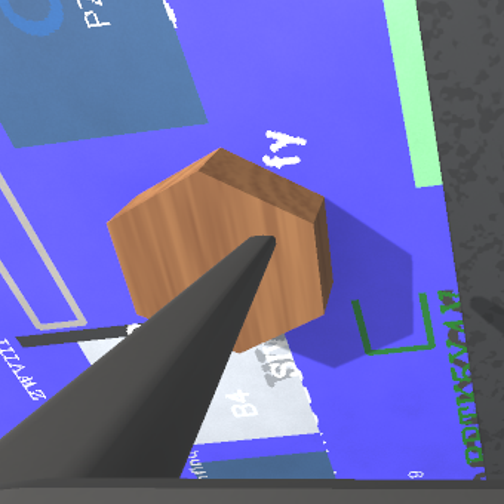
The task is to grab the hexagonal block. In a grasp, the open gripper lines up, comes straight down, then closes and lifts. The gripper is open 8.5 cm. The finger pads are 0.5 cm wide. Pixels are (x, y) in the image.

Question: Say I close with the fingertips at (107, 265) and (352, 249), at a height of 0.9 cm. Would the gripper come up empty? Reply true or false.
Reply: false
